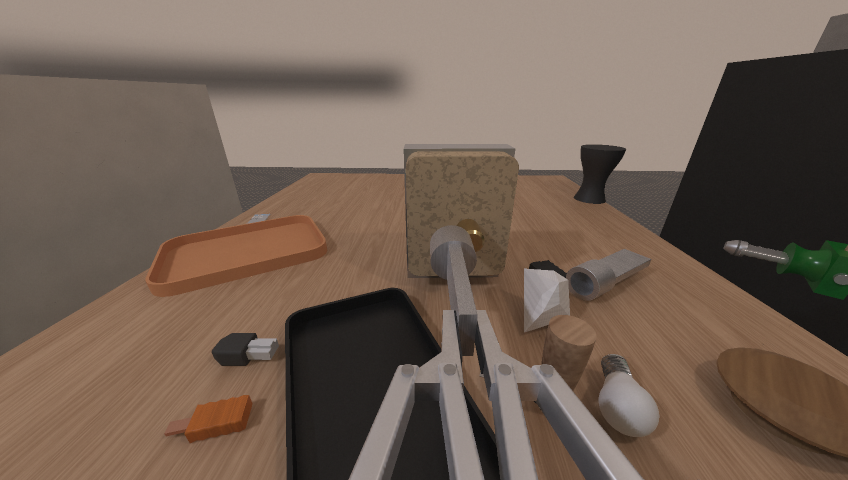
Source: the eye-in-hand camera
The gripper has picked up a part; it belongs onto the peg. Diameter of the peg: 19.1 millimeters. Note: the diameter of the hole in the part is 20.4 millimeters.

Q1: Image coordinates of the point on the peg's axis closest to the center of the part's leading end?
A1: x=472, y=245
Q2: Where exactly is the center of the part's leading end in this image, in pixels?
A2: x=450, y=244
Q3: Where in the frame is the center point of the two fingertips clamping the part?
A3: x=463, y=318
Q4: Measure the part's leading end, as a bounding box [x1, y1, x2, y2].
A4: [430, 225, 471, 261]
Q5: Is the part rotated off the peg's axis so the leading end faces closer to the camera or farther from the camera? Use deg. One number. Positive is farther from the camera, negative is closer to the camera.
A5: -1
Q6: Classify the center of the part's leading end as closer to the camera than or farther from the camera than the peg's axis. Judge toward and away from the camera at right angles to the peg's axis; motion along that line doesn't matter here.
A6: closer
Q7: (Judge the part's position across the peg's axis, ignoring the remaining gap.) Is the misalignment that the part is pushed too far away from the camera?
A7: No
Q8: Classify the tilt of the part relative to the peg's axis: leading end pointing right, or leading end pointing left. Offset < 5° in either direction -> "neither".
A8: neither
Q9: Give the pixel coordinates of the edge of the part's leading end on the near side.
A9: x=445, y=226
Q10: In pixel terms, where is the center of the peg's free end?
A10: x=472, y=243
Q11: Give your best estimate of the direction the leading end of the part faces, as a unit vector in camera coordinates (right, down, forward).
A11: [0.00, -0.46, 0.89]
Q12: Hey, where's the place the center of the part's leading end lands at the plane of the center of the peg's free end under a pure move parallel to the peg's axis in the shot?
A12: x=450, y=241
